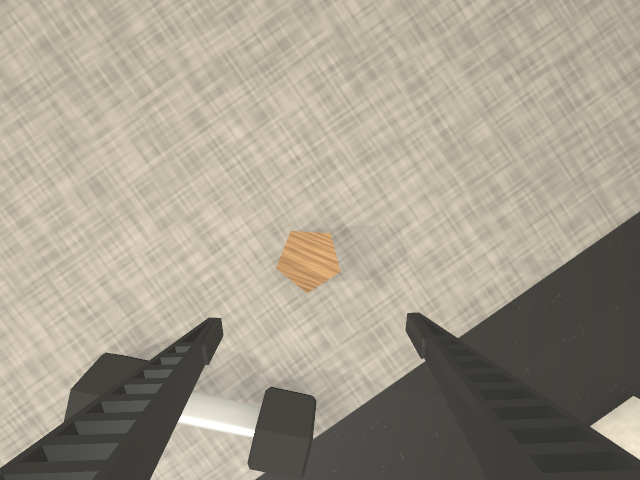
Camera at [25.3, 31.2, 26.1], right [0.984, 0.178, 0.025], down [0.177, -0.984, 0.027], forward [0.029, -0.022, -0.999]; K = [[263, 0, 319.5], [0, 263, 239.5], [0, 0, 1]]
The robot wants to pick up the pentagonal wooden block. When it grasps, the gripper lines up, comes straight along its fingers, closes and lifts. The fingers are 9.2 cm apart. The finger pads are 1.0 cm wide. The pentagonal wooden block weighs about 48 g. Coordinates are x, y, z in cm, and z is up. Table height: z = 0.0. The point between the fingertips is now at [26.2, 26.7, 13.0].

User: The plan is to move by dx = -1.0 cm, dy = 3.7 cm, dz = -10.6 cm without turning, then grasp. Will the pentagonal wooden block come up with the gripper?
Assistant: Yes

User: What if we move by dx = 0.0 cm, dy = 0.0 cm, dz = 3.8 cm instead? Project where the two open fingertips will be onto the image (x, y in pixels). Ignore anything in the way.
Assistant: [185, 365] and [443, 357]

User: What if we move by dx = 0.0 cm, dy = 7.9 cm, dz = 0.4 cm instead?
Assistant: [248, 166] and [439, 164]
